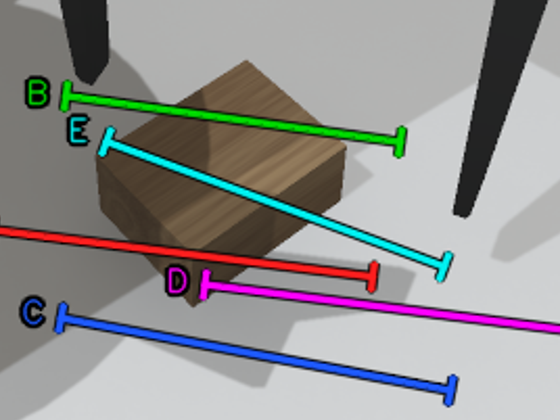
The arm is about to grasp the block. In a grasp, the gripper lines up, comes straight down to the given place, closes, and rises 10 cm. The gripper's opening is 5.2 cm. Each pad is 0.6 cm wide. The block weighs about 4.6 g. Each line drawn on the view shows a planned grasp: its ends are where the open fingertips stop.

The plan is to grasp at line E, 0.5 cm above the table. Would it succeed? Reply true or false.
true
